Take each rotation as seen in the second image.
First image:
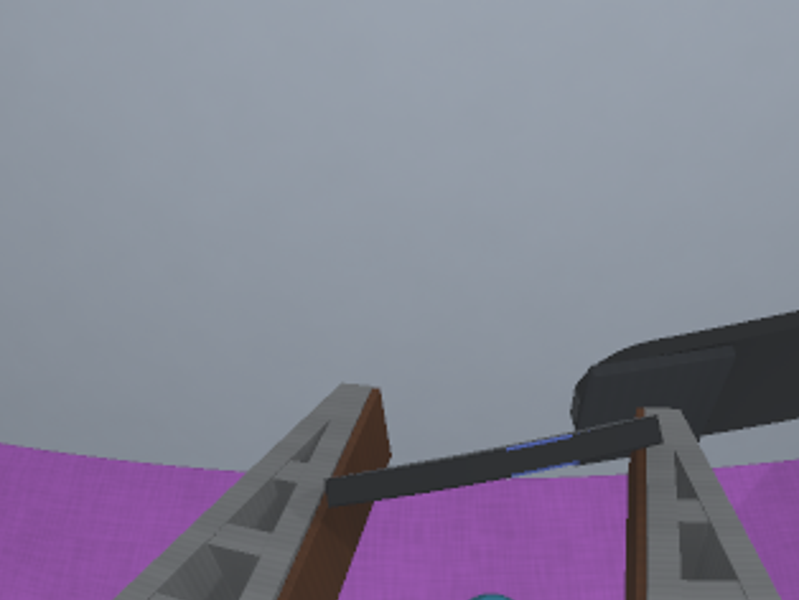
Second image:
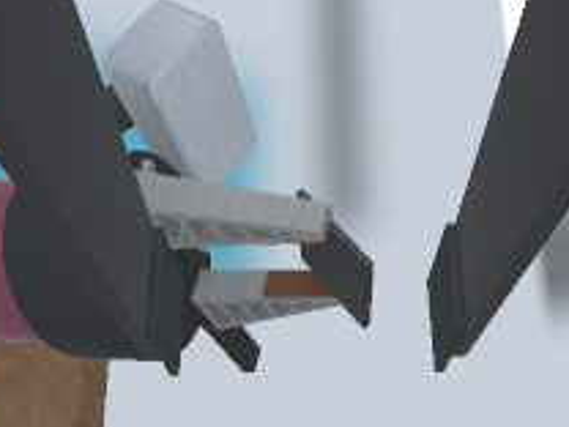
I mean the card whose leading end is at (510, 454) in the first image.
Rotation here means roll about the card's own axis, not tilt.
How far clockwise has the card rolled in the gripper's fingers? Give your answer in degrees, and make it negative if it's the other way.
16
